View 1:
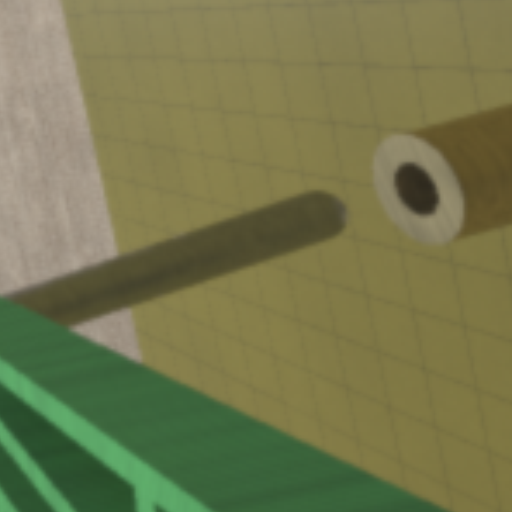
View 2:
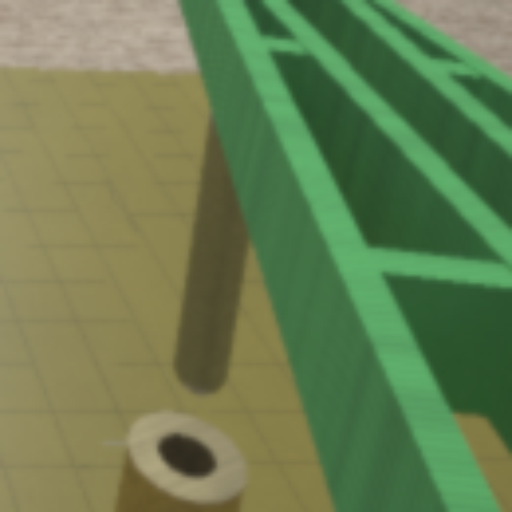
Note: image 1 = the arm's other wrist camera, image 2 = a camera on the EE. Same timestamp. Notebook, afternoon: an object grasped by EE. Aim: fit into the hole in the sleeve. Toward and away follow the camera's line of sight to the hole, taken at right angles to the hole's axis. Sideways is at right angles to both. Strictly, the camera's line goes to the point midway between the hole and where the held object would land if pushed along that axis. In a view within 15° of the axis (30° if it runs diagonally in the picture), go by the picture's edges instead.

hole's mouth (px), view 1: [416, 189]
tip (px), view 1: [340, 207]
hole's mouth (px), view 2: [186, 455]
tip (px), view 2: [197, 387]
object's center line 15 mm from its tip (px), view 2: [217, 258]
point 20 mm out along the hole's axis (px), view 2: [221, 282]
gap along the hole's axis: 8 mm
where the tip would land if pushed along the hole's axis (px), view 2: [184, 451]
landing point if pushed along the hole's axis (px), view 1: [411, 188]
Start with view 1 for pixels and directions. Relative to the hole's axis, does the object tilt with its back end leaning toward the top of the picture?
no
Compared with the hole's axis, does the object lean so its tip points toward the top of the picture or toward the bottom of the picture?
up
